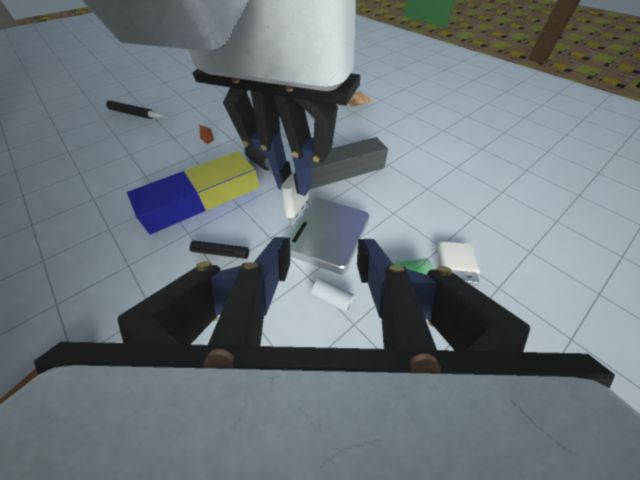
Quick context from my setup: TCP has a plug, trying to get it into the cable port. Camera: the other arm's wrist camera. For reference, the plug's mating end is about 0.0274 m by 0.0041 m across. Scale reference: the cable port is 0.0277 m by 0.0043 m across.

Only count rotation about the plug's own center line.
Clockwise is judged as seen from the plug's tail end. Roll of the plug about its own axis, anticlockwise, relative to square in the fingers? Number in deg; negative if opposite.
0
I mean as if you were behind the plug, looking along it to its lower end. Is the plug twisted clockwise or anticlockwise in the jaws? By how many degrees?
0°
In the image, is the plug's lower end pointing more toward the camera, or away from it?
away
